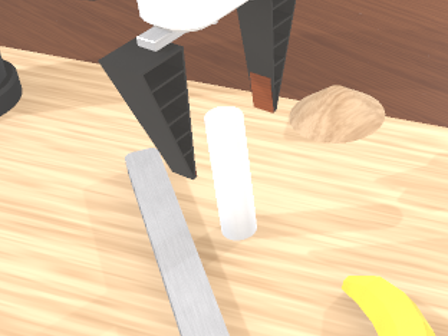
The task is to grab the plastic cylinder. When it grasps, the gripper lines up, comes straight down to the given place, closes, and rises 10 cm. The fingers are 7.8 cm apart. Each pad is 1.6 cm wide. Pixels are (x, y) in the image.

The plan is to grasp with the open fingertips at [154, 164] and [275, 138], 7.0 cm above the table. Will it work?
Yes.
